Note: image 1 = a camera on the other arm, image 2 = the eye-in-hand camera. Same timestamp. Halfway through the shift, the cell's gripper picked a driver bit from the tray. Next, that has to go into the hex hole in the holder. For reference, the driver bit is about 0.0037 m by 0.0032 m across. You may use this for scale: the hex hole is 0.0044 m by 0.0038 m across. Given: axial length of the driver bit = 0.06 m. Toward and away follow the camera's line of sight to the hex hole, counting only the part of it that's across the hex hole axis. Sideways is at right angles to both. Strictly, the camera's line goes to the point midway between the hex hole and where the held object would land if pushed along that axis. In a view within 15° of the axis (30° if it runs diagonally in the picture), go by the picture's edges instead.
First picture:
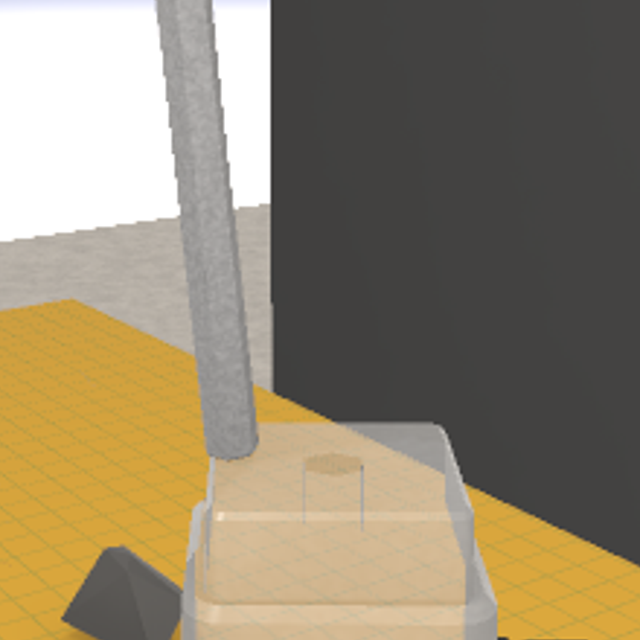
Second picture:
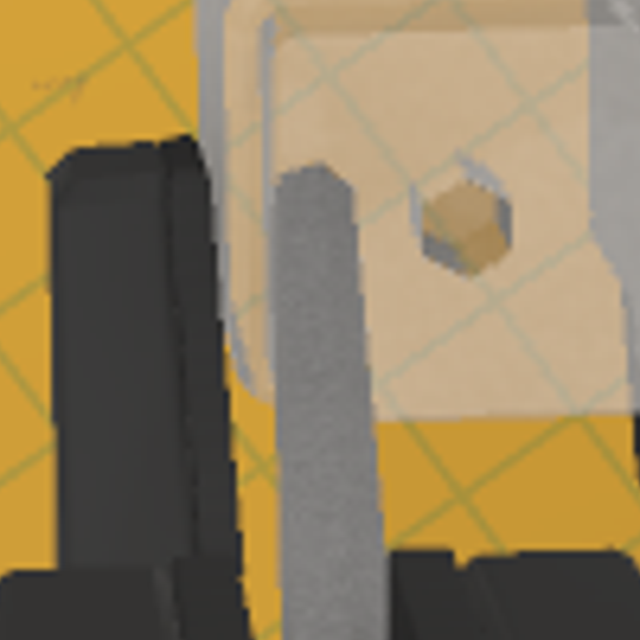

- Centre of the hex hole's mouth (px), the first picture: (333,464)
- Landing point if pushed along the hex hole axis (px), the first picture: (233,455)

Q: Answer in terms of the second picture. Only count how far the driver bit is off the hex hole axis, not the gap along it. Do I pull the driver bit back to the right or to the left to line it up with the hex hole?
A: right

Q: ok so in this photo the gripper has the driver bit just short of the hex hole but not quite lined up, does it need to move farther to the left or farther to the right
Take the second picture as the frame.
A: farther to the right
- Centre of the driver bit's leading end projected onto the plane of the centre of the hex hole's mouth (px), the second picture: (311,197)
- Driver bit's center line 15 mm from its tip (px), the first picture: (209,234)

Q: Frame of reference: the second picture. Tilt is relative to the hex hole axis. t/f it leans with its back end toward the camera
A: false

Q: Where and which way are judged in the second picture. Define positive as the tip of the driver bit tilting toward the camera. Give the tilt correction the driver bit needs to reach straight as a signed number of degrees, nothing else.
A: -2

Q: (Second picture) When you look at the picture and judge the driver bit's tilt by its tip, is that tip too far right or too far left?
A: The tip is too far right.

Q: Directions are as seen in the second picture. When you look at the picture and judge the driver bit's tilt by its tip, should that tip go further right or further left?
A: The tip should go further left.
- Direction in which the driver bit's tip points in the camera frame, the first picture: [0.10, 0.98, 0.19]
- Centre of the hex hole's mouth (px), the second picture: (467,229)
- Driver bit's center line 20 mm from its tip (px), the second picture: (324,410)
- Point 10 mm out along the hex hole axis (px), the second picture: (508,311)
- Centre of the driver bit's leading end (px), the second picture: (312,200)
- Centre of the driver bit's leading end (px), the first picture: (233,450)
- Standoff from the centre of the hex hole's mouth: 0 mm
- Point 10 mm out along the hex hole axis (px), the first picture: (333,315)

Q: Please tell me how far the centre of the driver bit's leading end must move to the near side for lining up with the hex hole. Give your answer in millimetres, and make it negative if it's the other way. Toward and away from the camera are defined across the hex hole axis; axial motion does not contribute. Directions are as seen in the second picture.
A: -4

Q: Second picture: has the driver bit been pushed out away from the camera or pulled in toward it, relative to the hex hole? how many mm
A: pulled in toward the camera, 4 mm
